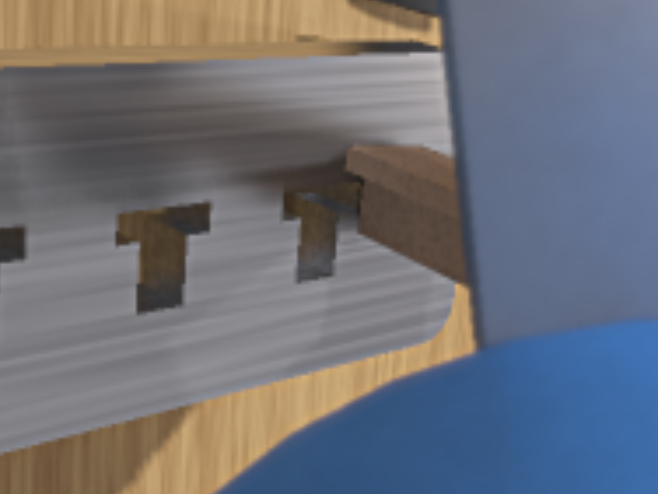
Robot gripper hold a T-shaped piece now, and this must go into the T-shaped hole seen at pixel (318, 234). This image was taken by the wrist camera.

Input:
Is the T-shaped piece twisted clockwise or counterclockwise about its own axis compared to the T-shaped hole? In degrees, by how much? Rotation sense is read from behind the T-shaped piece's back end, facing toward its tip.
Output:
clockwise, 2°
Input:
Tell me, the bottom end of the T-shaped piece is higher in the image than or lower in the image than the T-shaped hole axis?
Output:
higher
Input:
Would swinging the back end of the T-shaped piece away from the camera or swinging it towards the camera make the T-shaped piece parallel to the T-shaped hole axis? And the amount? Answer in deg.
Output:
away, 8°
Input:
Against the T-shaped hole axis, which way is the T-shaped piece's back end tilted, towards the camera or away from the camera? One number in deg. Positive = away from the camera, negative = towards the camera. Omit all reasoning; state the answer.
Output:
-8
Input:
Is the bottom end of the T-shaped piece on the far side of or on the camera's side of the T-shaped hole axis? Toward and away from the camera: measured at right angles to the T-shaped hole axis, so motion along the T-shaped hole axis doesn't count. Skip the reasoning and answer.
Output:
far side
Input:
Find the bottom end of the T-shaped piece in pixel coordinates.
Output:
(380, 189)
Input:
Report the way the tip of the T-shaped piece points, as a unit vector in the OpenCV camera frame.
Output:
[-0.63, -0.27, 0.73]
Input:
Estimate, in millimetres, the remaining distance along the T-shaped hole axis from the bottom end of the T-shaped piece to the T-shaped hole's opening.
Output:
0.9 mm
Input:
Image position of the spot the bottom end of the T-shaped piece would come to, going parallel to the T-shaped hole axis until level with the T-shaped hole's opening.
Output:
(375, 187)
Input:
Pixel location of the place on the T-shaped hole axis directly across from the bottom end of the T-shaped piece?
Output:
(323, 236)
